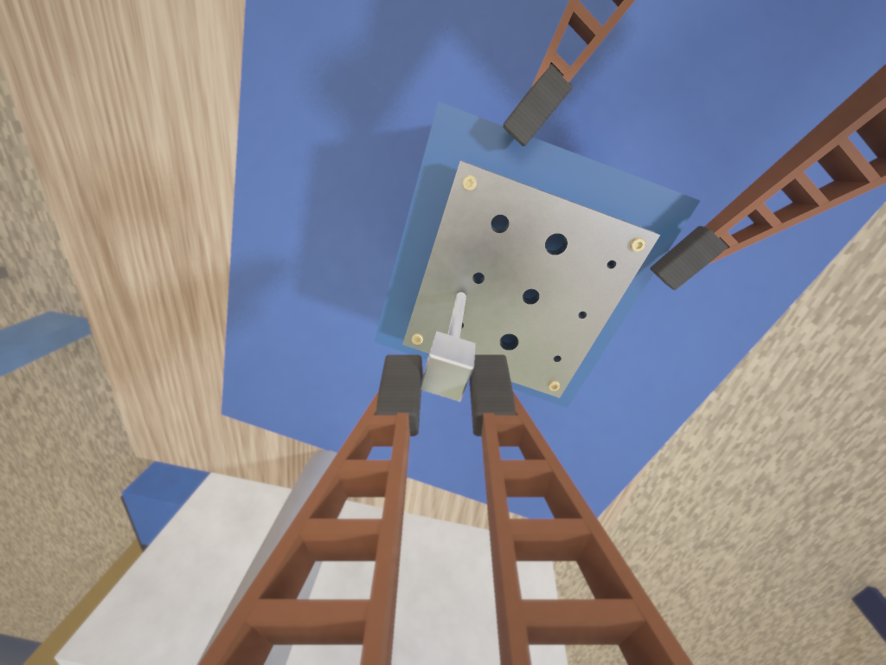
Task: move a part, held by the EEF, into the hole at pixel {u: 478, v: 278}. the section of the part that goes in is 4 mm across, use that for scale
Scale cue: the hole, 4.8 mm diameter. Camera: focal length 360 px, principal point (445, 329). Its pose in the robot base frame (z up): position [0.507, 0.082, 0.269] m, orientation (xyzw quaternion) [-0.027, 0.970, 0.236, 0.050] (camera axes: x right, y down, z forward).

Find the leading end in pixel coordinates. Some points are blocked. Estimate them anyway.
(461, 296)
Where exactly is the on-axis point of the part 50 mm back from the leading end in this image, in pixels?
(448, 364)
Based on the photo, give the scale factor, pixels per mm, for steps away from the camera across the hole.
2.4
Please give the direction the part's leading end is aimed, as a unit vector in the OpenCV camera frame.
[0.11, -0.46, 0.88]
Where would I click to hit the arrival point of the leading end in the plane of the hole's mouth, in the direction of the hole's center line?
(461, 295)
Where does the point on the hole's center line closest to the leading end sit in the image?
(478, 279)
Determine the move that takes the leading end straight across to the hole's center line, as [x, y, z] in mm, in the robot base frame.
[-6.4, -7.6, 0.0]
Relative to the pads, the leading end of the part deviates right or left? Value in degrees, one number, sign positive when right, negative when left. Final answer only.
6
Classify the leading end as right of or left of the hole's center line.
Left
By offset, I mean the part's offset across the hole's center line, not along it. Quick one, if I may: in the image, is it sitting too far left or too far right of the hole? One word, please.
left
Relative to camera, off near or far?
Far
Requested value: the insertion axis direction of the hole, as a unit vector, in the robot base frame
[0.00, 0.00, -1.00]
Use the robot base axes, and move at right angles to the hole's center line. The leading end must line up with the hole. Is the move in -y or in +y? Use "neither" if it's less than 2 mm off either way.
-y
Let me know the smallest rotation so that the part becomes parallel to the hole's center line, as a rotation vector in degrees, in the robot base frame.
[0, 0, 0]
